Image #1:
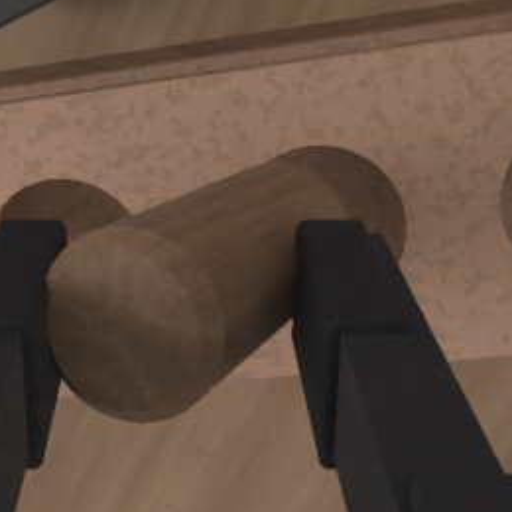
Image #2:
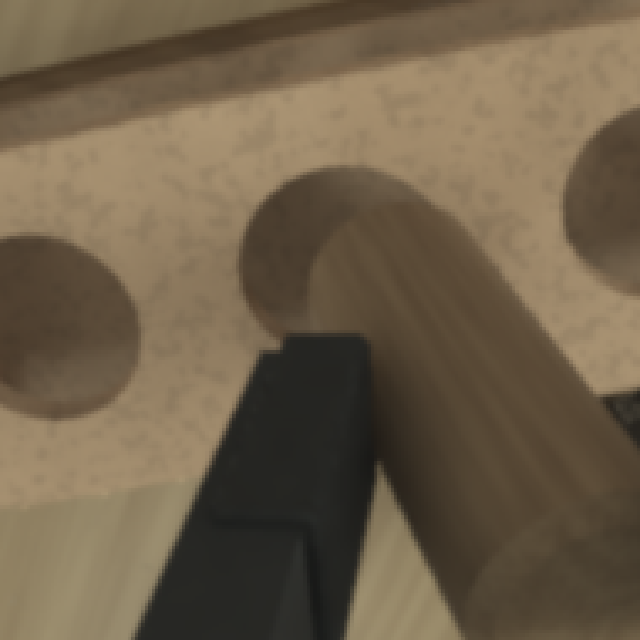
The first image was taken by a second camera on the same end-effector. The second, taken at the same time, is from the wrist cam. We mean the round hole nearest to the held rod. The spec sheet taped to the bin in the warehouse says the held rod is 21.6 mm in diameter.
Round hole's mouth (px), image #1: [318, 230]
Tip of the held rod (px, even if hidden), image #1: [282, 231]
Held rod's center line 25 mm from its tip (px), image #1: [227, 265]
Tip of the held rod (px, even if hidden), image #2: [390, 276]
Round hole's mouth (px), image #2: [346, 268]
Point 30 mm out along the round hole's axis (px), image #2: [346, 393]
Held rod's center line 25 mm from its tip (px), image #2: [459, 390]
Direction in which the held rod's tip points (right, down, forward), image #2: [-0.37, -0.44, 0.82]
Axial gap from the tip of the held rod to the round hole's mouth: 0.2 cm
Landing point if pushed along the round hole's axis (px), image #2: [390, 268]
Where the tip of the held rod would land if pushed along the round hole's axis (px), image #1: [283, 227]
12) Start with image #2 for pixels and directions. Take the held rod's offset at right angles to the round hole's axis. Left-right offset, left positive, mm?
-5 mm
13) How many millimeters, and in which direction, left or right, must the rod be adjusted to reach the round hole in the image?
5 mm, left
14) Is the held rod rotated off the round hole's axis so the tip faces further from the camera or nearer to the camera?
Nearer
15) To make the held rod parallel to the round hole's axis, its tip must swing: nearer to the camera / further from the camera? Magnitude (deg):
5 degrees further
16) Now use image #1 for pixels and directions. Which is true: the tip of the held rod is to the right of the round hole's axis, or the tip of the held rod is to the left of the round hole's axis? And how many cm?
0.5 cm left
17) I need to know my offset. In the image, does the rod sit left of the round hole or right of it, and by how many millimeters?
Left of it, 5 mm
